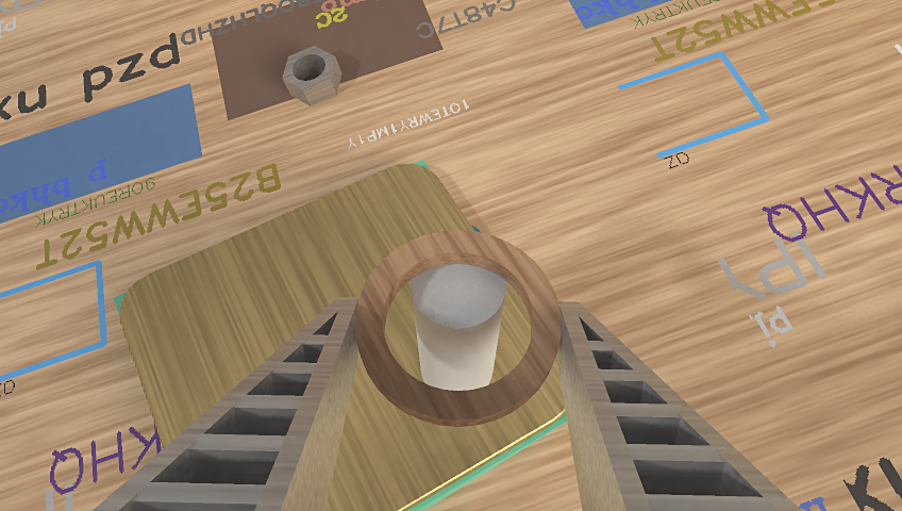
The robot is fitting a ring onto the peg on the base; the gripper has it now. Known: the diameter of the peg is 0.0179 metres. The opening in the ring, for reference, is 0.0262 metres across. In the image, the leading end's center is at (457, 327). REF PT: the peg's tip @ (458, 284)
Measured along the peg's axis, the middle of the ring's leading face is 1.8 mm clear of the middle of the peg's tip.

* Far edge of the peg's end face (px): (459, 244)
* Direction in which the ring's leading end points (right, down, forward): [0.00, 0.50, 0.87]
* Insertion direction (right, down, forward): [0.00, 0.50, 0.87]
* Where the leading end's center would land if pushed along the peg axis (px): (457, 331)
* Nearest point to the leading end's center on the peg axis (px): (458, 280)
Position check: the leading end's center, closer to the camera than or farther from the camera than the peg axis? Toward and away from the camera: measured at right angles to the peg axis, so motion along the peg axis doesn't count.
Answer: Closer
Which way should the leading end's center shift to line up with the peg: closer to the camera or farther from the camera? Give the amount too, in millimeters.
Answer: 10 mm farther
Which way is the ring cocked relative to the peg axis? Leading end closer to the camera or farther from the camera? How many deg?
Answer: 0°
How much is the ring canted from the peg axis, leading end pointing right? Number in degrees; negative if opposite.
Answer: 0
